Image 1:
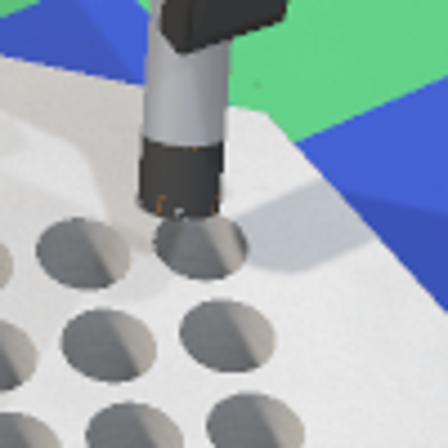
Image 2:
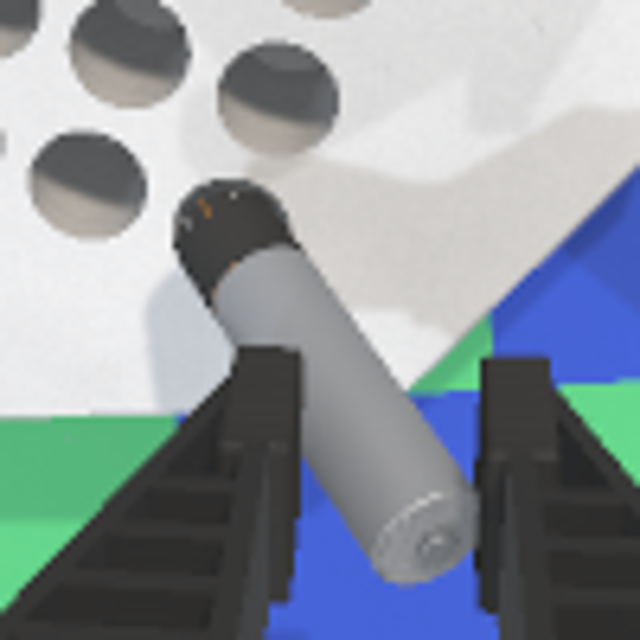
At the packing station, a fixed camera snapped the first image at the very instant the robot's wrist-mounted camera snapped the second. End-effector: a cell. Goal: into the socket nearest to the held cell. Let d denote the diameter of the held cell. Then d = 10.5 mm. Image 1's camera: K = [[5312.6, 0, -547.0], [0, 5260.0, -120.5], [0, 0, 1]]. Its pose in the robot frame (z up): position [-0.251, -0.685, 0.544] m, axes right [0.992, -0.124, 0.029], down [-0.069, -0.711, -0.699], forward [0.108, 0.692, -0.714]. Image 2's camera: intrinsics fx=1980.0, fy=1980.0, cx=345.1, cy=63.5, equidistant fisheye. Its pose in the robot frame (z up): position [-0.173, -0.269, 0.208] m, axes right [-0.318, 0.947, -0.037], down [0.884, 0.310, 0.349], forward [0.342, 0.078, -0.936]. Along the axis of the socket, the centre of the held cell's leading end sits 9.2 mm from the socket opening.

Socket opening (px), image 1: [200, 244]
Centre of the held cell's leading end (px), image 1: [178, 209]
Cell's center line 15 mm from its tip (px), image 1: [186, 96]
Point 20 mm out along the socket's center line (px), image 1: [221, 142]
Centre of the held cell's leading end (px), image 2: [223, 230]
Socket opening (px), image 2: [231, 232]
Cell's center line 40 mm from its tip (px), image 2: [411, 509]
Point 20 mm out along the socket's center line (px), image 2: [212, 325]
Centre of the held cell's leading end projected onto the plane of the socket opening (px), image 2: [231, 191]
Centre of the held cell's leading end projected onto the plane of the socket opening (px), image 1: [169, 255]

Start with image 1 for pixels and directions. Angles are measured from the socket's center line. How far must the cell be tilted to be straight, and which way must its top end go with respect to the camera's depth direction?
30 degrees, top end toward the camera

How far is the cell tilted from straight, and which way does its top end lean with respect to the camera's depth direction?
30 degrees, top end away from the camera

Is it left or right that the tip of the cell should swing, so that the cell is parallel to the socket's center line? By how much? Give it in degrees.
Left, 7 deg

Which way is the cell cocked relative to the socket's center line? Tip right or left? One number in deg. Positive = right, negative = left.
+7

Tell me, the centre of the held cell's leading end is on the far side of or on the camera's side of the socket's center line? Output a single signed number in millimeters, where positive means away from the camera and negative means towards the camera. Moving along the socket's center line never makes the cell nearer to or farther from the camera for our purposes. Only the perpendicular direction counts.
-2.9

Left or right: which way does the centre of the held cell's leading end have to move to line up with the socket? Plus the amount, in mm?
Right, 3.7 mm

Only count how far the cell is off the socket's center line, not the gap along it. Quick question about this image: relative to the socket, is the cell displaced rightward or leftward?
It's displaced leftward.

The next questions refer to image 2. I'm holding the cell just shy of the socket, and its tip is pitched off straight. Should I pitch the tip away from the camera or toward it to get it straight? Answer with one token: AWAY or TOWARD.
AWAY

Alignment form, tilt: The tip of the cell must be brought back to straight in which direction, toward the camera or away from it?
The tip must be brought back 8° away from the camera.
